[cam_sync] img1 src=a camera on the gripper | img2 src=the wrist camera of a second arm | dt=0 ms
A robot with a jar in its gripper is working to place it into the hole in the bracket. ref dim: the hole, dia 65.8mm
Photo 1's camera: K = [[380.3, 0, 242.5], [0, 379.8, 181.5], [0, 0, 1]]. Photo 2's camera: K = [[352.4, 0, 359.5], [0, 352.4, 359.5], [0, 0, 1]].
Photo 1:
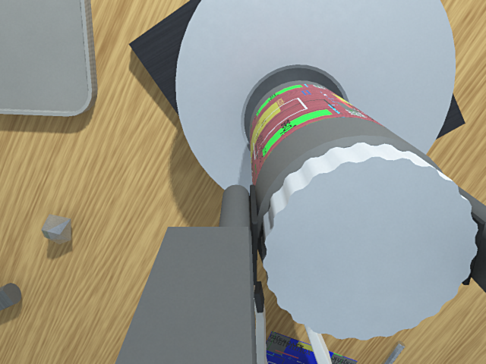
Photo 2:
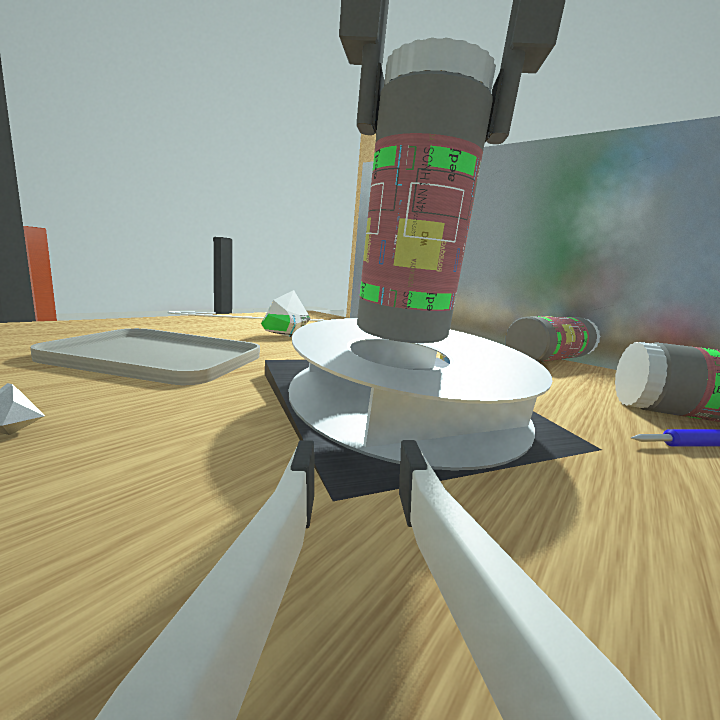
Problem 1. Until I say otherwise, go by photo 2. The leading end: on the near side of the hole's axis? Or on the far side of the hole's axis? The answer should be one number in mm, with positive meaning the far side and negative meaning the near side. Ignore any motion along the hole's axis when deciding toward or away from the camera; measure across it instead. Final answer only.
-1.7
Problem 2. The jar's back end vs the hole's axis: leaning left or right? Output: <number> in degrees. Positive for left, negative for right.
+1
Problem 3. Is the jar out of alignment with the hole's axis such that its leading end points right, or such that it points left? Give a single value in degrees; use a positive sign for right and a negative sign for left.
+1
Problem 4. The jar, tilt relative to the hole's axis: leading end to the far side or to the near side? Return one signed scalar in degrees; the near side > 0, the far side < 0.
0
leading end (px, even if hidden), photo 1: (297, 129)
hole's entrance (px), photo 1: (295, 121)
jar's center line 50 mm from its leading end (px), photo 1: (311, 154)
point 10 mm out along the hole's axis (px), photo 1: (298, 125)
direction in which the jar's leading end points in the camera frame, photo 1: [0.00, -0.37, 0.93]
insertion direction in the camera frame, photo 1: [-0.02, -0.37, 0.93]
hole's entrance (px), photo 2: (399, 351)
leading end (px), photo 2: (401, 331)
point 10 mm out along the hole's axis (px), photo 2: (402, 336)
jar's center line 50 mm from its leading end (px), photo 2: (413, 249)
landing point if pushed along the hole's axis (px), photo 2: (398, 351)
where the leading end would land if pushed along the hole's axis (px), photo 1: (294, 124)
